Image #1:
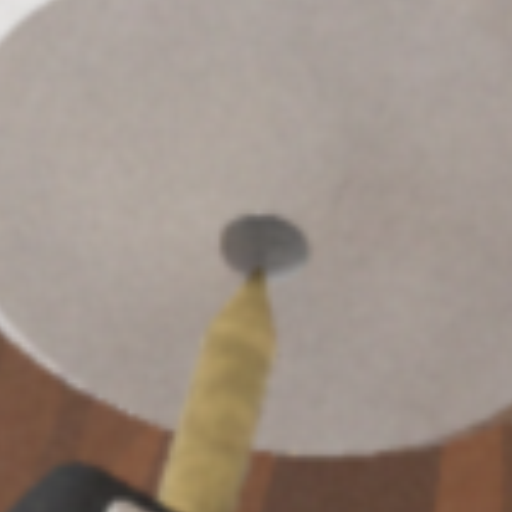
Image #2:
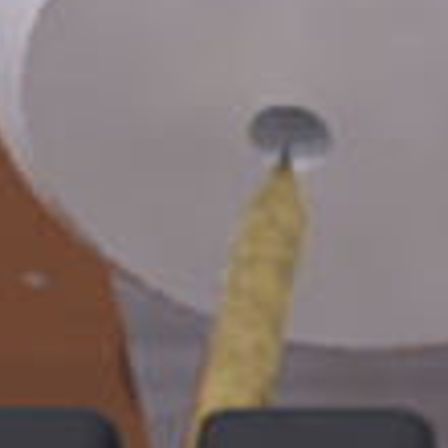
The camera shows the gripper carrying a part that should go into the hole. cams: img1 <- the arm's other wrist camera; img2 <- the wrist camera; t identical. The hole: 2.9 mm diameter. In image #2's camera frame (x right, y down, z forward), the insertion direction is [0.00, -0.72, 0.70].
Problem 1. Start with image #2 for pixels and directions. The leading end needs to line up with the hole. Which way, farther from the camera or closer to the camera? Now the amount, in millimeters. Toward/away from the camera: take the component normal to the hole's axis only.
0 mm

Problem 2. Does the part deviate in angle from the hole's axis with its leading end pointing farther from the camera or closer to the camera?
Farther

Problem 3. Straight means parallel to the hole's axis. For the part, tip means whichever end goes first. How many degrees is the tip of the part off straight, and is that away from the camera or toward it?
2°, away from the camera
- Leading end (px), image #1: [259, 271]
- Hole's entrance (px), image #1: [264, 248]
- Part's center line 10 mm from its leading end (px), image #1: [203, 480]
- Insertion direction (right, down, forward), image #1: [0.00, -0.72, 0.70]
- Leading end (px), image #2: [286, 159]
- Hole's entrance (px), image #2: [289, 137]
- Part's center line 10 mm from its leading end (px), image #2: [243, 350]
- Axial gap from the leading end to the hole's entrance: 1 mm
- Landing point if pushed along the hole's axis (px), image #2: [290, 136]
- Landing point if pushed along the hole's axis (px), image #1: [264, 247]
